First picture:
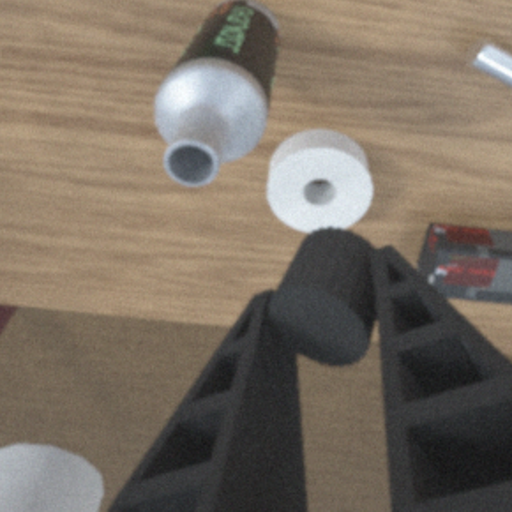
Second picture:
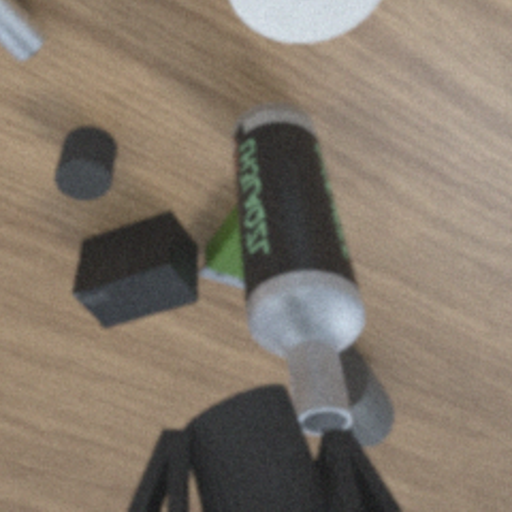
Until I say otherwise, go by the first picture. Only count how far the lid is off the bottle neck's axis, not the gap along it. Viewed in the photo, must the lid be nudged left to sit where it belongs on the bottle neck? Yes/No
Yes
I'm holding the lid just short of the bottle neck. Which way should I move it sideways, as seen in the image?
Left.
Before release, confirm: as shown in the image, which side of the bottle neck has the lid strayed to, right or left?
Right
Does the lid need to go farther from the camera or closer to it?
Closer to the camera, by 11.6 mm.
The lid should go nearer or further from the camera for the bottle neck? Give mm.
Nearer, 11.6 mm.
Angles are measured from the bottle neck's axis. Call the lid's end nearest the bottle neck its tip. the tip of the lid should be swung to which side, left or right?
left
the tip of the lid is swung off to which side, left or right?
right
